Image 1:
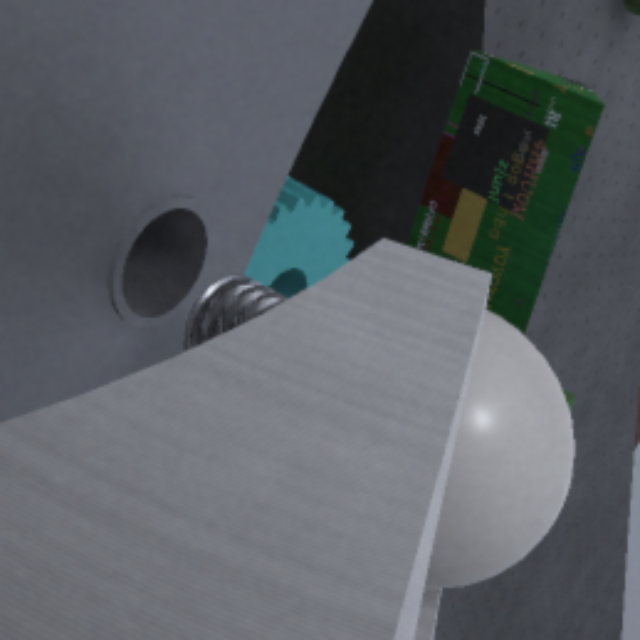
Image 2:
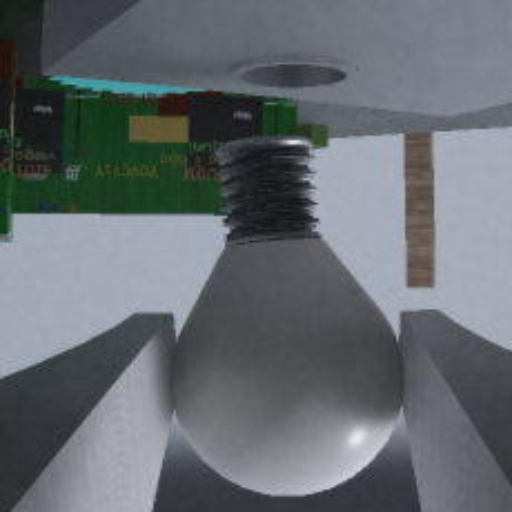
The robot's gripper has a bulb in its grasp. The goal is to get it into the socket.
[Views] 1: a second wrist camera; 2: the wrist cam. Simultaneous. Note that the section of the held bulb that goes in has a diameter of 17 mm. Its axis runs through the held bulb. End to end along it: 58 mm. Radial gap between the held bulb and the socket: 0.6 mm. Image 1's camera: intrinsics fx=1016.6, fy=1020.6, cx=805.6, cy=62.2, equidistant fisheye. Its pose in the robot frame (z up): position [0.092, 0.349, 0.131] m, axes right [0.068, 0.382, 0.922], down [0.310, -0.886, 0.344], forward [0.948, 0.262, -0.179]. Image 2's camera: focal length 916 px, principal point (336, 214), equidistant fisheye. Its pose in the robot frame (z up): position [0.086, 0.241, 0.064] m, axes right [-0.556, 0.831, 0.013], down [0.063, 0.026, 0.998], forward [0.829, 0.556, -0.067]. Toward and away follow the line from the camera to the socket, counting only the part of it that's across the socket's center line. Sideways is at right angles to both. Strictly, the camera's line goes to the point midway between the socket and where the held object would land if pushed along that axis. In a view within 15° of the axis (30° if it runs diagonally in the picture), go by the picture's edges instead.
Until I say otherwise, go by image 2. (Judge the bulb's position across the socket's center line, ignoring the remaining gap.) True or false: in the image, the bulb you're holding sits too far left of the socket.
True
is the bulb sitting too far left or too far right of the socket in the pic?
too far left
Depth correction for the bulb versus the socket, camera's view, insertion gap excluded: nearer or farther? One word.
nearer
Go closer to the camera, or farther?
Closer.
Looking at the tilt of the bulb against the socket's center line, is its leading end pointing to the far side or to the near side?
Far side
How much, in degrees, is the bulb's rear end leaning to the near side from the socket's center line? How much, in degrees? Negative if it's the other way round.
3
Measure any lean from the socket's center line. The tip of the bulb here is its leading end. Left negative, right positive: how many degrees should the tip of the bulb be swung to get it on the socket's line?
5°
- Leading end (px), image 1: (221, 323)
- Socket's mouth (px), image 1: (165, 263)
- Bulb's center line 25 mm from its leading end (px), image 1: (344, 396)
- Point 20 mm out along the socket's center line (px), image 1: (258, 325)
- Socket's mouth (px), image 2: (292, 76)
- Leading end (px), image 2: (263, 145)
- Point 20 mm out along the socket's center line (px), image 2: (293, 194)
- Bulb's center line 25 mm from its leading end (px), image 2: (278, 293)
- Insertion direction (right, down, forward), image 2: [-0.01, -1.00, 0.07]
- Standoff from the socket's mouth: 11.5 mm
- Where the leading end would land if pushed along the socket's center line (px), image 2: (263, 78)
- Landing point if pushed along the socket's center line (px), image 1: (171, 288)
